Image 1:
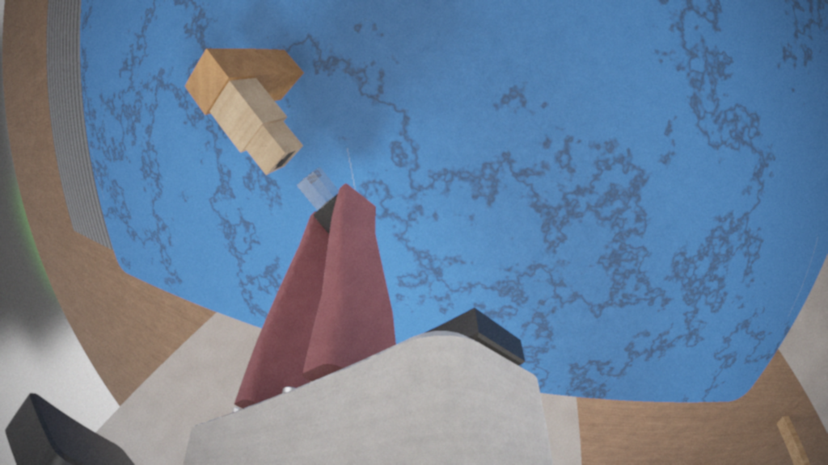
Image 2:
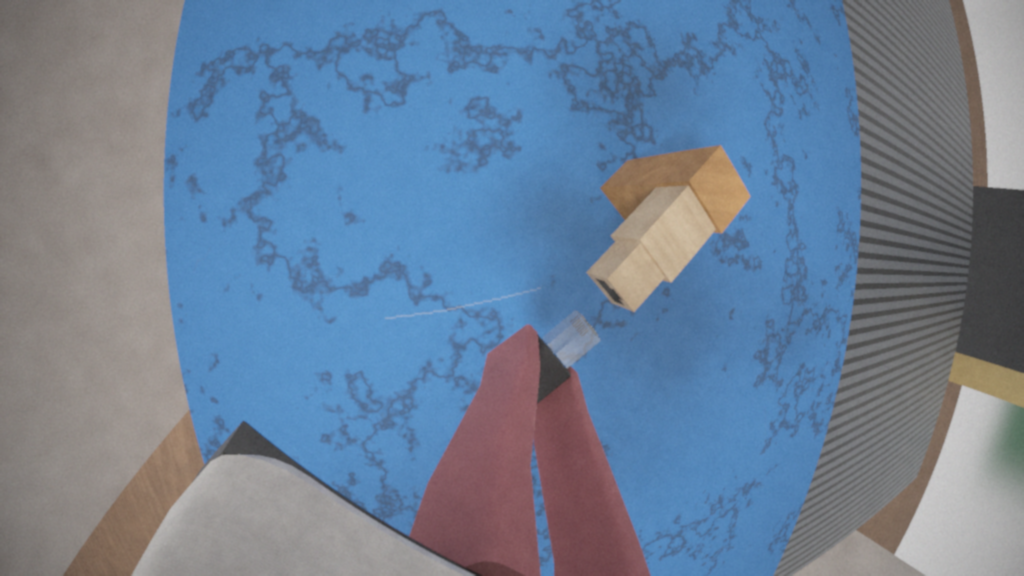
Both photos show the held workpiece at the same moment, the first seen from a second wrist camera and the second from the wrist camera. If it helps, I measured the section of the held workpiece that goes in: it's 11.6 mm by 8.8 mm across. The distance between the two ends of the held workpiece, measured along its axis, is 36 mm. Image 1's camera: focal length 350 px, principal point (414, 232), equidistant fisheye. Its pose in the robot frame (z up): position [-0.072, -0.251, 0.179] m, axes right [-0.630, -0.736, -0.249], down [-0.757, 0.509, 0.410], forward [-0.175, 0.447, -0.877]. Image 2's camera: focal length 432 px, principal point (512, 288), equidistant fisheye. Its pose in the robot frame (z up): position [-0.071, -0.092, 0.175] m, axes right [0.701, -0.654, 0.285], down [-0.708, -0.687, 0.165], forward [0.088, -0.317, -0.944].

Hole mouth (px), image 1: (284, 160)
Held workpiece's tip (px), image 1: (307, 175)
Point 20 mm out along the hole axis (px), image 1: (312, 193)
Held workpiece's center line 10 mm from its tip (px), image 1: (321, 192)
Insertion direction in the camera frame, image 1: [-0.63, -0.76, -0.17]
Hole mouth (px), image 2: (609, 291)
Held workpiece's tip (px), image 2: (588, 324)
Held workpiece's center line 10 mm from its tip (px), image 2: (565, 344)
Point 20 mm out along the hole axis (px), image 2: (568, 335)
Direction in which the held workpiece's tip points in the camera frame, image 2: [0.77, -0.63, 0.02]
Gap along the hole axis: 12.6 mm
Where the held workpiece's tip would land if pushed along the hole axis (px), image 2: (613, 297)
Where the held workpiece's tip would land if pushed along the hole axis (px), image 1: (290, 154)
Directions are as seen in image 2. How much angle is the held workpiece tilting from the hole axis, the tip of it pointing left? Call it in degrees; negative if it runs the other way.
-6
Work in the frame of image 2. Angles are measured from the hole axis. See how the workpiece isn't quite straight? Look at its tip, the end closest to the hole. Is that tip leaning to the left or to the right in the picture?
Right
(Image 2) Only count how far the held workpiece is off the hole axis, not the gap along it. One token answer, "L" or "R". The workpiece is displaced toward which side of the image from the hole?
R
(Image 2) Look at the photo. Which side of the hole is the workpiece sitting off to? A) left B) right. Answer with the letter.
B
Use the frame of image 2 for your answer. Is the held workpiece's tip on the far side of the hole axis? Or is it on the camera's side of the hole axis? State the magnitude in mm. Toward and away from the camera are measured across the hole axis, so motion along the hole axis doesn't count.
2.9 mm to the far side
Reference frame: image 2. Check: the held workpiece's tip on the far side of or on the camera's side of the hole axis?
Far side
